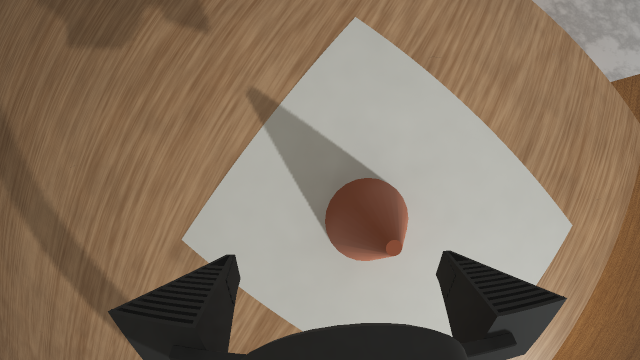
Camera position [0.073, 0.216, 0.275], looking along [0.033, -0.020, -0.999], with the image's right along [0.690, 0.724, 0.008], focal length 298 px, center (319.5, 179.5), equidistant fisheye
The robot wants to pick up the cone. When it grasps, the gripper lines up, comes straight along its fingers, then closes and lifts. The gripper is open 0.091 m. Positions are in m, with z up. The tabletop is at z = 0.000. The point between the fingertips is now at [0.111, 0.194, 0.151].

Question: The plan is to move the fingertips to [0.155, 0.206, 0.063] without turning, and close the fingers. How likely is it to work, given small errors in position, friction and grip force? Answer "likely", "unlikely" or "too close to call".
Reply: unlikely

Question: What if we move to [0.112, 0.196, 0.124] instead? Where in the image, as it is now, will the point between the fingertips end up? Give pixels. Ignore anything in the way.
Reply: [340, 250]

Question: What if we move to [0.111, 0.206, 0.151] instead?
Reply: [361, 249]
